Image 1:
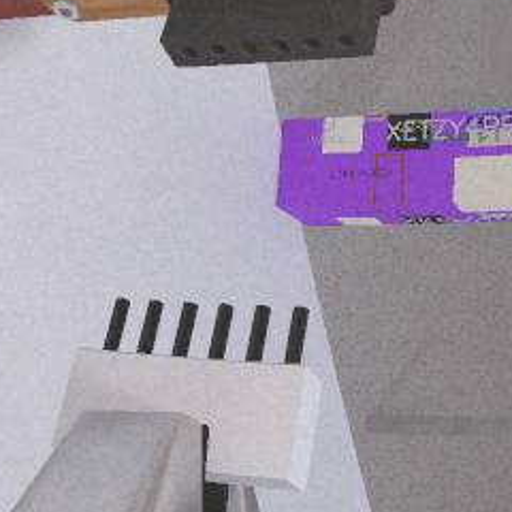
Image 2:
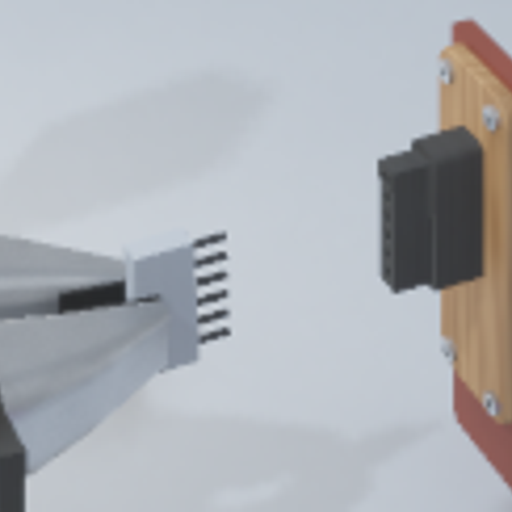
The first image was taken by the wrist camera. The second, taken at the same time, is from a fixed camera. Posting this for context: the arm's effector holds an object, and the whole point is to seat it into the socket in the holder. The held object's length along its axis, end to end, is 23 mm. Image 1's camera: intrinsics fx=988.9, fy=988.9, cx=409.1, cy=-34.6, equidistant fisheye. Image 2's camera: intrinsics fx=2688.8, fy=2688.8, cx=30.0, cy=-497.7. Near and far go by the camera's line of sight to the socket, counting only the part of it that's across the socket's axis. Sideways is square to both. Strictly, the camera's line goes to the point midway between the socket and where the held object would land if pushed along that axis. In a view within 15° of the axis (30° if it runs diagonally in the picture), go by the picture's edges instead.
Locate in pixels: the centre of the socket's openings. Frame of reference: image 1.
(263, 47)
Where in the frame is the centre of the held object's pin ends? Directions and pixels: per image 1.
(208, 305)
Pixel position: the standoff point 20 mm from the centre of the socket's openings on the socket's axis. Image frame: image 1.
(236, 161)
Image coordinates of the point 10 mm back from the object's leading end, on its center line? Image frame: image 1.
(192, 377)
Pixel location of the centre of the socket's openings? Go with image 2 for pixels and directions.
(386, 226)
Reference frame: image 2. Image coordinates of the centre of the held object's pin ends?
(227, 283)
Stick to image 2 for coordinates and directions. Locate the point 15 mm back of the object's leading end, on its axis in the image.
(164, 302)
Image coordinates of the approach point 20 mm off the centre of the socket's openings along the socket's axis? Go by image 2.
(306, 250)
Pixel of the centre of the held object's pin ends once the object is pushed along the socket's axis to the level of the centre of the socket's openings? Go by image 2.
(392, 235)
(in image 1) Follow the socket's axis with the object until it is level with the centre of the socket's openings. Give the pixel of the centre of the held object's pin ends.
(266, 58)
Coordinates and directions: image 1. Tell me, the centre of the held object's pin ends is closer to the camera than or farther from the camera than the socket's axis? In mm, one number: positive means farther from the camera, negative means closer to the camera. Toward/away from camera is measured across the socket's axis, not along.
2.5
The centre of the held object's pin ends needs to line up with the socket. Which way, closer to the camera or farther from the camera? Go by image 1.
Closer
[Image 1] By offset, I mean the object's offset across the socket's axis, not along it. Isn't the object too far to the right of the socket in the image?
Yes
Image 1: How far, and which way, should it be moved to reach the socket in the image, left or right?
0.7 mm left
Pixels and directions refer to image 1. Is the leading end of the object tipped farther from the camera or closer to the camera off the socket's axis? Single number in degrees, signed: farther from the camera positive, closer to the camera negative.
0
